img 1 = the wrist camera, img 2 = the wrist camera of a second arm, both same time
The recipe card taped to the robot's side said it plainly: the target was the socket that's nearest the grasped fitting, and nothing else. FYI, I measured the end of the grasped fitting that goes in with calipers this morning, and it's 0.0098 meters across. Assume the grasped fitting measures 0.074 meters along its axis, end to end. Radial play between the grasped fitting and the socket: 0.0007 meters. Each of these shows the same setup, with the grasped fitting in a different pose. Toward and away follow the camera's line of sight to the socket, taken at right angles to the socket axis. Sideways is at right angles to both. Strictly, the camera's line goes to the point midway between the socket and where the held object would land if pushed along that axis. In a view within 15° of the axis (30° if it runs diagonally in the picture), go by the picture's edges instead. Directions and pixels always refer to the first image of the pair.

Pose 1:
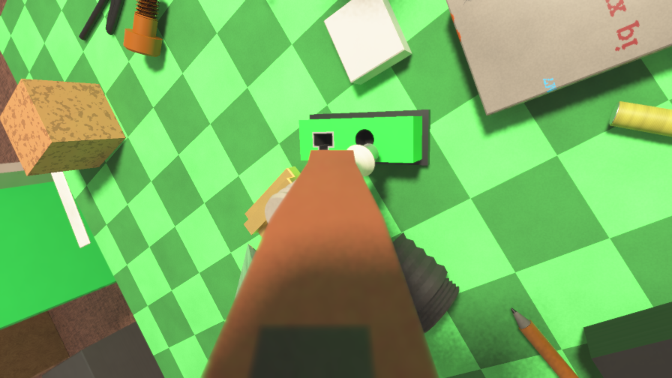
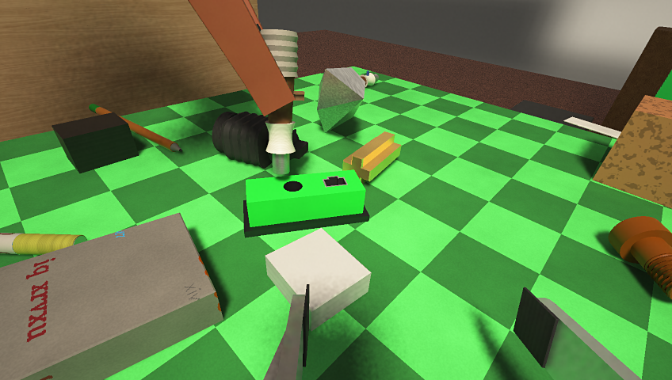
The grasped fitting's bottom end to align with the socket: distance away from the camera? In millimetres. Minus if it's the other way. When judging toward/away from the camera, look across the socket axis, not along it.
4.6

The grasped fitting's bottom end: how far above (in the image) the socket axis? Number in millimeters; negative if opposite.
-7.2
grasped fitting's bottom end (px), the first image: [370, 152]
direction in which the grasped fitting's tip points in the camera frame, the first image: [0.49, -0.41, 0.77]

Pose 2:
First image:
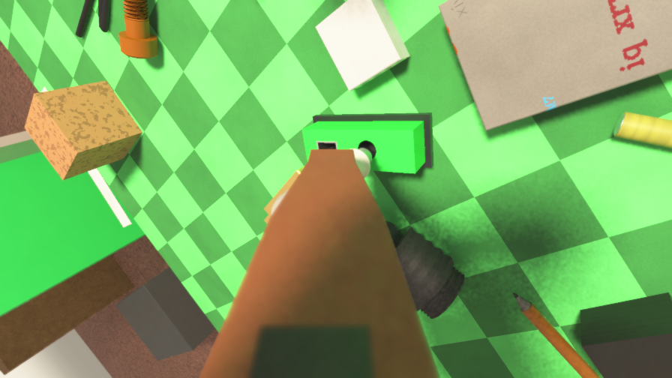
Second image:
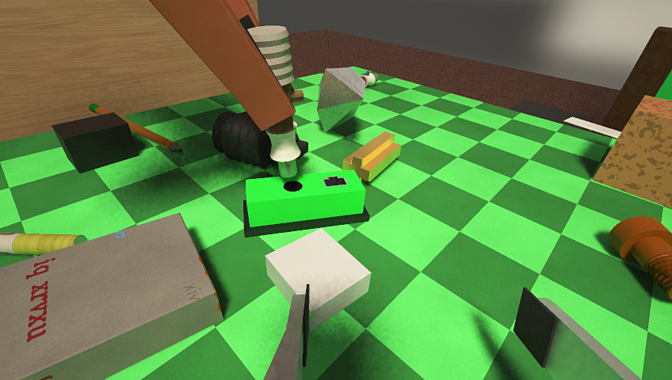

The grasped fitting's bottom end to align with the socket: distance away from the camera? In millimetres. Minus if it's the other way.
1.4

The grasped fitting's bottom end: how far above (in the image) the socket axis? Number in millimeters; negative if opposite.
-1.7
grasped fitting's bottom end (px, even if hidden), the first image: [363, 156]
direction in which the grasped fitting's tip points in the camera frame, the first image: [0.40, -0.38, 0.83]

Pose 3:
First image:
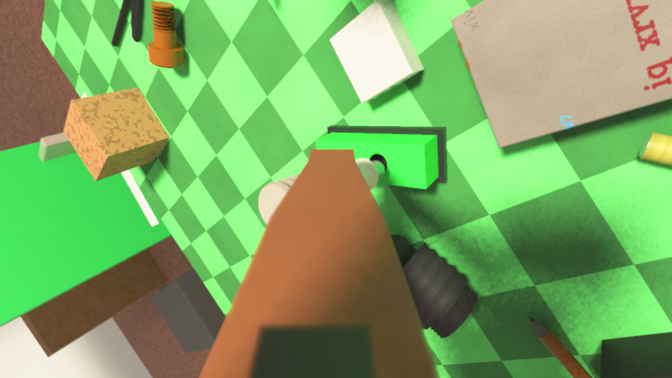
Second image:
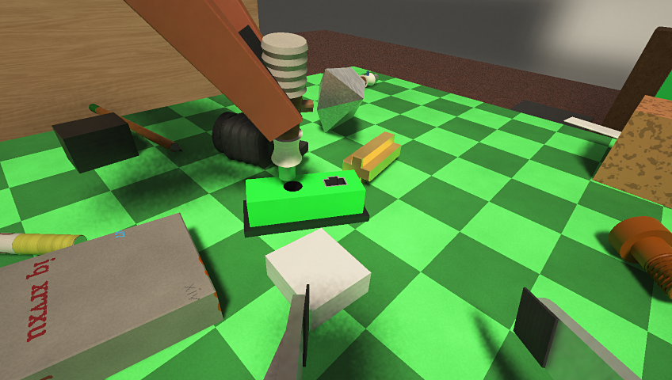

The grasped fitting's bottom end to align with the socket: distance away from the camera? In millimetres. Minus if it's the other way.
2.2

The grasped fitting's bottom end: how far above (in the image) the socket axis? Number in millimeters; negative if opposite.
-2.2
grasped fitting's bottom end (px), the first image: [376, 169]
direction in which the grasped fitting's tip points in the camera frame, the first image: [0.58, -0.23, 0.78]
